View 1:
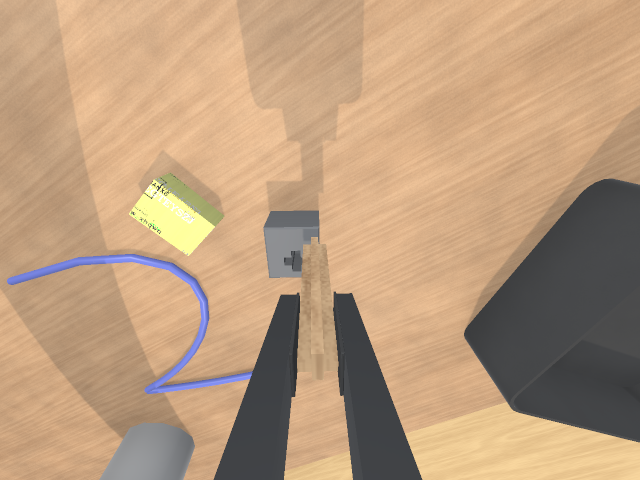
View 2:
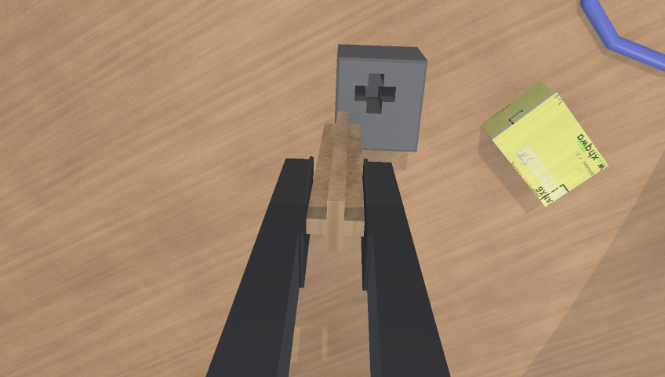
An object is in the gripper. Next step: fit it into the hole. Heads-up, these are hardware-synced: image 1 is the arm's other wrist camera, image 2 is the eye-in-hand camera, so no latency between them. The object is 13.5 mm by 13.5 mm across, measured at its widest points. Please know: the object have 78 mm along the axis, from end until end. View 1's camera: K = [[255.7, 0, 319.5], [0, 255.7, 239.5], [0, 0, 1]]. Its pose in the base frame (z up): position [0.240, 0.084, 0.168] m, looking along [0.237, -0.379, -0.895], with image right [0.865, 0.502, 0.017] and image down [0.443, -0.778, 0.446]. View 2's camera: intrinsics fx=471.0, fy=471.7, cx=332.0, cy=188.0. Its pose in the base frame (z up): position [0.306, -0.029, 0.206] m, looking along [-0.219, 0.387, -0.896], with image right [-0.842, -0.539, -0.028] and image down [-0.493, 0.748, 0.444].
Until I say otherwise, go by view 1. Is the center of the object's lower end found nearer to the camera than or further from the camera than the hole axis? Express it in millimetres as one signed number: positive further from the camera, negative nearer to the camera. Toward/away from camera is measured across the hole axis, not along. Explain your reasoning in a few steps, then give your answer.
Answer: View 1: tip at [314, 247], hole at [296, 261]
View 2: tip at [342, 128], hole at [375, 93]
Let g be the gap along the axis, d the offset away from view 1's camera, and s the offset to the right in view 1
s ≈ 10.6 mm
In view 1 it looks -9.7 mm out along the axis: 0.52 g + 0.85 d - 0.05 s = -9.7
In view 2 it looks 10.1 mm out along the axis: 0.27 g - 0.9 d - 0.34 s = 10.1
Solving: g = 4.9 mm, d = -13.8 mm
Final answer: -13.8

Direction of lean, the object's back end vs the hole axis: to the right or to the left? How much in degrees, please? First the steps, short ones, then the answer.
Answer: Tip at [314, 247]
50 mm back along its center line: [316, 307]
If it were straight, that would be at [314, 303]
The difference has a component of 2.1 px to the right
At about 2.38 px/mm, that's 2.1 / 2.38 = 0.9 mm
Its back end leans asin(0.9 / 50) = 1° that way, so its tip points to the left
Final answer: 1° right

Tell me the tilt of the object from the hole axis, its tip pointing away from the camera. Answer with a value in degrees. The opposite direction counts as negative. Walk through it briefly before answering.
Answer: If it were straight, the object would be seen about 28° from end-on
It's seen about 30° from end-on
Its back end leans 30 - 28 = 2° further from the camera, so its tip points nearer to the camera
Final answer: -2

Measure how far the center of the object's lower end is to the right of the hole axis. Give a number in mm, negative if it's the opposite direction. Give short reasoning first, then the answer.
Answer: Tip at [314, 247], hole at [296, 261]
Gap along the axis ≈ 5.0 mm
Pushed straight in, it lands at [314, 243]
Its miss has a component of 17.1 px to the right
Scale that way ≈ 1.61 px/mm
Offset = 17.1 / 1.61 = 10.6 mm
Final answer: 10.6

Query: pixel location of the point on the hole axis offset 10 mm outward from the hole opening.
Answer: [295, 270]

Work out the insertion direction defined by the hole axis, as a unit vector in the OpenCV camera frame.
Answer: [-0.02, -0.45, 0.89]

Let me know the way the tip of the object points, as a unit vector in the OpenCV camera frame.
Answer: [-0.03, -0.48, 0.88]

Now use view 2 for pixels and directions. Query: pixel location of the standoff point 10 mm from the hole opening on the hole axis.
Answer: [376, 101]

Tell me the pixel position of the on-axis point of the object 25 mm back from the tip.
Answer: [340, 150]

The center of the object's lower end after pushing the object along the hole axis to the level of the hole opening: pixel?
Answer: [342, 124]
